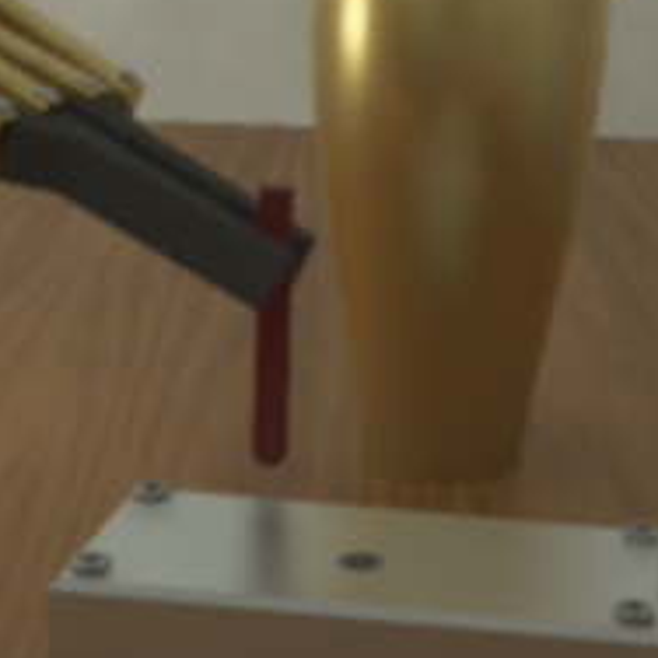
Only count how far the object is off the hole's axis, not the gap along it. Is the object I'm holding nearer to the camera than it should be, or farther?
It's farther than it should be.
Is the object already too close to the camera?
No
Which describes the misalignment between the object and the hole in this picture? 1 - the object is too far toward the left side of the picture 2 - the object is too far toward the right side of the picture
1
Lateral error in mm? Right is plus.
-17.0 mm
